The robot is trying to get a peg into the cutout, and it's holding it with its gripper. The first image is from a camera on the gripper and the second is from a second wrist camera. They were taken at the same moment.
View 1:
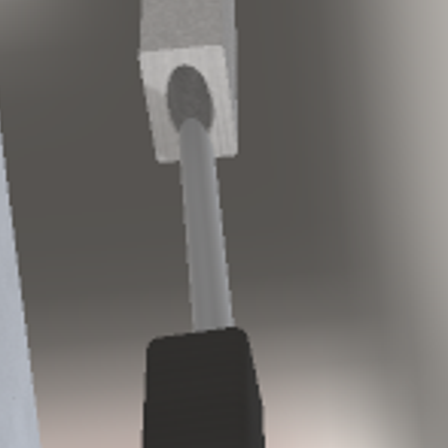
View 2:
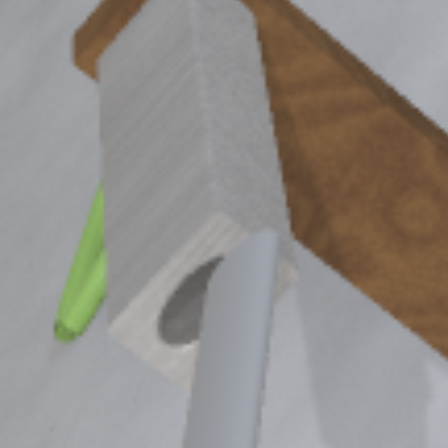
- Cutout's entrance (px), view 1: (189, 104)
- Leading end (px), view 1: (196, 153)
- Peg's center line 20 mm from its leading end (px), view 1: (204, 232)
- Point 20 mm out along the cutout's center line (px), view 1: (188, 201)
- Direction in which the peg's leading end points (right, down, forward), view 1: [-0.11, -0.56, 0.82]
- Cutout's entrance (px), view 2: (203, 303)
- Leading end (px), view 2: (243, 269)
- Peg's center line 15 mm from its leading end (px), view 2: (231, 360)
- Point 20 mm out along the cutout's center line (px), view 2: (215, 415)
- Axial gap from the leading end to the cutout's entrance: 2.1 mm
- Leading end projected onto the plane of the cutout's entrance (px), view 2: (241, 258)
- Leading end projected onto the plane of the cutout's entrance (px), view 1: (197, 143)
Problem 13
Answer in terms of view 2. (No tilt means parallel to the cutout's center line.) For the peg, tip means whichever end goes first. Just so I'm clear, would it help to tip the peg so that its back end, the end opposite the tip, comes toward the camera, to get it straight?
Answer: Yes
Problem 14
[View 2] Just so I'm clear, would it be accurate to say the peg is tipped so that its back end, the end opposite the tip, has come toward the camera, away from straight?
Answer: No
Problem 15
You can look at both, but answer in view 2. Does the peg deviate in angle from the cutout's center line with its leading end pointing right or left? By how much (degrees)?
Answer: 7° right
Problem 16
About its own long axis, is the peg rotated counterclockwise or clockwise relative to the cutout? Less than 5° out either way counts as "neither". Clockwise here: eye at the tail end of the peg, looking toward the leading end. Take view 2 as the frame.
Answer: neither
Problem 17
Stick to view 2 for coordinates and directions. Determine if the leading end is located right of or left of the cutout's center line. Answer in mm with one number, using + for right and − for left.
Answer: 3.7
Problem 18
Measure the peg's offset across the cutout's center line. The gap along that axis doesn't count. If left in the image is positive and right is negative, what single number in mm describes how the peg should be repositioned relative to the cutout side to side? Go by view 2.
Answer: +3.7 mm
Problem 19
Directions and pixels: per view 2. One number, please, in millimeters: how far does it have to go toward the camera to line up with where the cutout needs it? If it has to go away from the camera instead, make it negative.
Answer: -3.7 mm
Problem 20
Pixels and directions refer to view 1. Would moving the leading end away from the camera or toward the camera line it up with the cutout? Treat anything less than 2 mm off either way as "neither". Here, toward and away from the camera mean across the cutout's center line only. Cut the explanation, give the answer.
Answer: Toward
